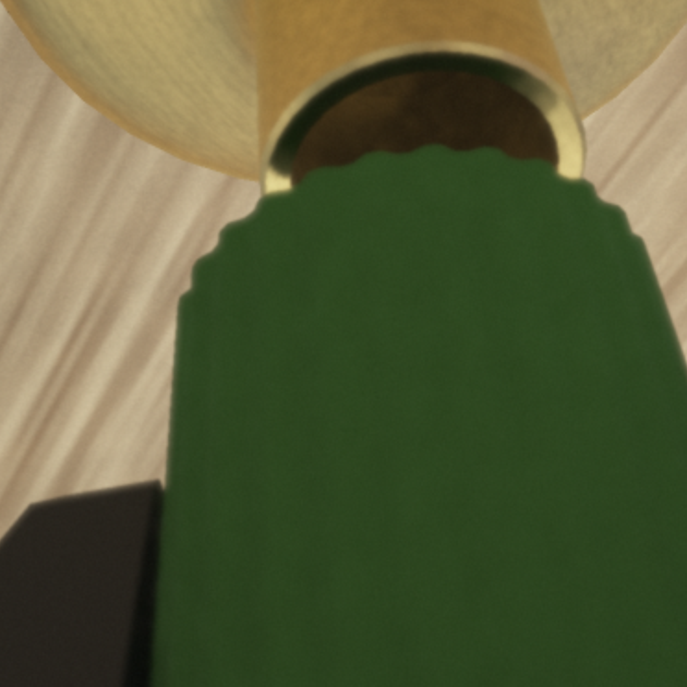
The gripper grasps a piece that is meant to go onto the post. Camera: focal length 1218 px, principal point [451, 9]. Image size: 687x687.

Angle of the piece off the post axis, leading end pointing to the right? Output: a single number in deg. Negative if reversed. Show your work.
Leading end at [419, 324]
10 mm back along its center line: [441, 481]
If it were straight, that would be at [444, 480]
The difference has a component of 3.2 px to the left
At about 20.02 px/mm, that's 3.2 / 20.02 = 0.2 mm
Its back end leans asin(0.2 / 10) = 1° that way, so its leading end points to the right
Answer: +1

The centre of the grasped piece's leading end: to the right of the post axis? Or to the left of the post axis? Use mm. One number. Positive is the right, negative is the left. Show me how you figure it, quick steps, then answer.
Leading end at [419, 324], post at [426, 178]
Gap along the axis ≈ 10.4 mm
Pushed straight on, it lands at [399, 197]
Its miss has a component of 29.9 px to the left
Scale that way ≈ 15.81 px/mm
Offset = 29.9 / 15.81 = 1.9 mm
Answer: -1.9

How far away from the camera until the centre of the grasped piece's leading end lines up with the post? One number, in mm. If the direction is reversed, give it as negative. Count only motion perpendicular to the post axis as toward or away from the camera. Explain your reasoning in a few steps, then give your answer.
Leading end at [419, 324], post at [426, 178]
Gap along the axis ≈ 10.4 mm
Pushed straight on, it lands at [399, 197]
Its miss has a component of 13.9 px further from the camera
Scale that way ≈ 11.49 px/mm
Offset = 13.9 / 11.49 = 1.2 mm
Answer: -1.2

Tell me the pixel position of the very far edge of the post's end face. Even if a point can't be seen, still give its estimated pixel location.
[443, 284]

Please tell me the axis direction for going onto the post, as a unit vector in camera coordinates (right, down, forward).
[-0.14, -0.57, 0.81]

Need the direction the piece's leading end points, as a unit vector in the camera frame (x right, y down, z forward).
[-0.13, -0.58, 0.81]

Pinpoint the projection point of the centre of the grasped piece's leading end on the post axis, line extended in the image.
[450, 304]
